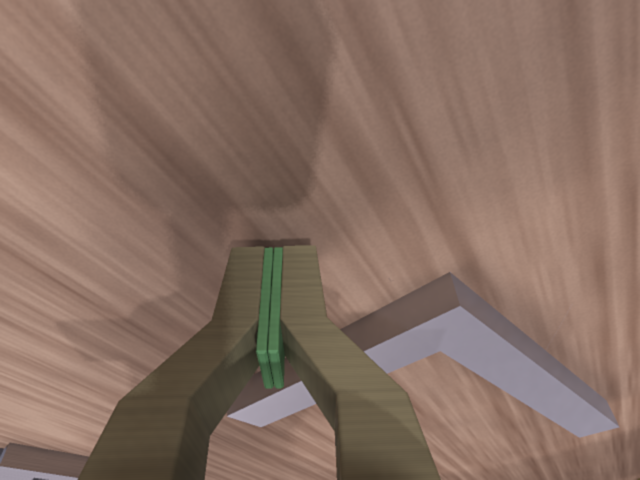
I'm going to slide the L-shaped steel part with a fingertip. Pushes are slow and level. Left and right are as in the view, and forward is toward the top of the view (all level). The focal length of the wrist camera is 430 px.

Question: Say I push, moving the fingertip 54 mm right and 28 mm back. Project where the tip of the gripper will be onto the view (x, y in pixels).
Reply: (455, 322)

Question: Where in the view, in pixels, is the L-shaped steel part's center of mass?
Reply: (449, 372)

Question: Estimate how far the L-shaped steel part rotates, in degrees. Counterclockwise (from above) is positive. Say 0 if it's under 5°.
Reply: -14
